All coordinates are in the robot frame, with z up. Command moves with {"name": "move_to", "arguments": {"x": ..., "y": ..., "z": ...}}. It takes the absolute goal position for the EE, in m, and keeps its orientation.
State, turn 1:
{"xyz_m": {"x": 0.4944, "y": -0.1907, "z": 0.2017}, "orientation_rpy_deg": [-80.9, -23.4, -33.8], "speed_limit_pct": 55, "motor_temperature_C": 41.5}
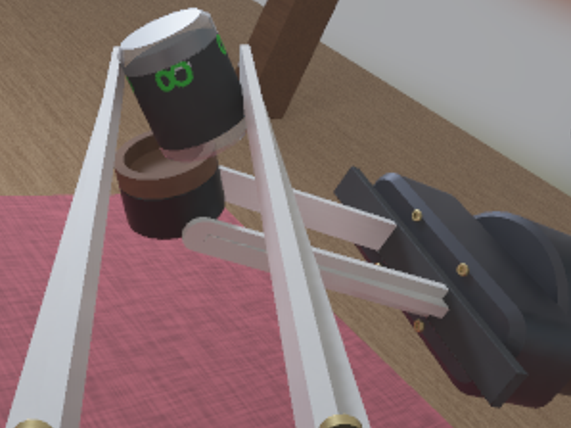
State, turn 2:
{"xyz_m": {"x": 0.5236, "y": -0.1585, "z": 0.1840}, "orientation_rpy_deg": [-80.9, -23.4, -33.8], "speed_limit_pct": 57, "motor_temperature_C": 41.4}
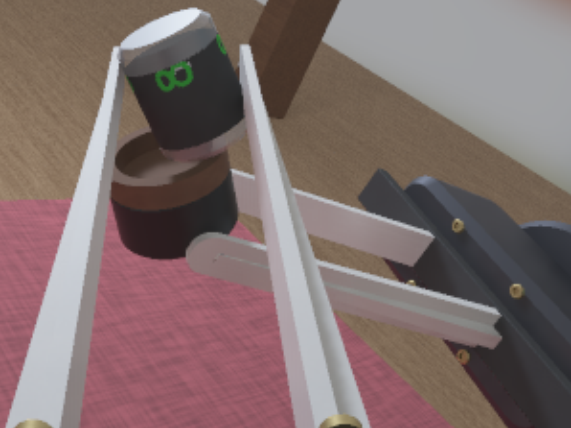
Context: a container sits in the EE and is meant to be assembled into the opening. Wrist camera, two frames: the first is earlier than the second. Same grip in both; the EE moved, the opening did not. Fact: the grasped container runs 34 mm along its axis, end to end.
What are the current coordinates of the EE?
{"x": 0.5236, "y": -0.1585, "z": 0.1840}

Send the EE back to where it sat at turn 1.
{"name": "move_to", "arguments": {"x": 0.4944, "y": -0.1907, "z": 0.2017}}
